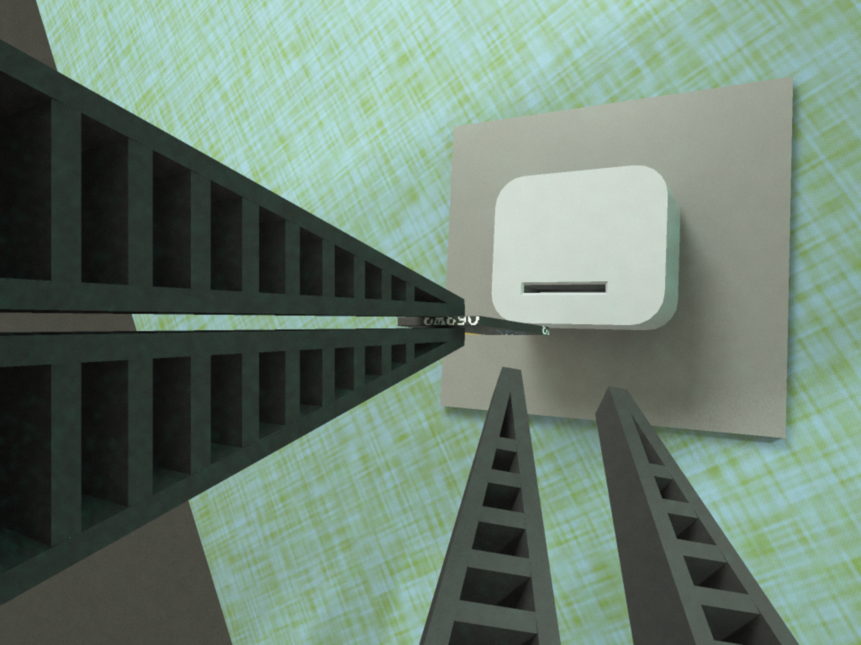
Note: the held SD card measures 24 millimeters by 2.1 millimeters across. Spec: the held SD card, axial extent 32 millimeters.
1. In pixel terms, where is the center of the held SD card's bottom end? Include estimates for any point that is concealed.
(509, 331)
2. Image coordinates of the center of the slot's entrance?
(562, 288)
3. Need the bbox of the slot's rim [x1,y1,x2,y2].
[522, 283, 605, 292]
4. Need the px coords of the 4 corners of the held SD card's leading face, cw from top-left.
(472, 327), (549, 327), (549, 335), (472, 334)
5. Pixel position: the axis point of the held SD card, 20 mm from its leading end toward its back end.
(466, 325)
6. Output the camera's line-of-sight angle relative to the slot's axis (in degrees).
18°
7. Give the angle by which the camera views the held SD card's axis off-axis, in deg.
32°
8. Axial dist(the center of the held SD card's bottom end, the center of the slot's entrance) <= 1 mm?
no
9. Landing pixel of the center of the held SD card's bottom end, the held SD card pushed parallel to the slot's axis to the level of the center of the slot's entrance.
(532, 334)
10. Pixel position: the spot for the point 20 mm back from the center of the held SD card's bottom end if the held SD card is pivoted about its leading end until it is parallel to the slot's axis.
(478, 326)
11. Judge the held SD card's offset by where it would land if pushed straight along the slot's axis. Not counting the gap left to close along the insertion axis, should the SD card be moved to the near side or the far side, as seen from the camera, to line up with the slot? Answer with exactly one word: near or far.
near
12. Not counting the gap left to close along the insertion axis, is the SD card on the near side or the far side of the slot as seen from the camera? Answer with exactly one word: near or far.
far
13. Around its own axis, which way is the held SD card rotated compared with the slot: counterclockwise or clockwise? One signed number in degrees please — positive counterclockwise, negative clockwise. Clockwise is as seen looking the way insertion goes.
1
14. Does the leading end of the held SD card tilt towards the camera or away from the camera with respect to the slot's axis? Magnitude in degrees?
towards, 10°
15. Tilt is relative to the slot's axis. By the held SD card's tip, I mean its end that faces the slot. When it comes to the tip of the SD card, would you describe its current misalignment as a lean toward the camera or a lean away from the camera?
Toward
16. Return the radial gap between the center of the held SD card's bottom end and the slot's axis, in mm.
16.1 mm
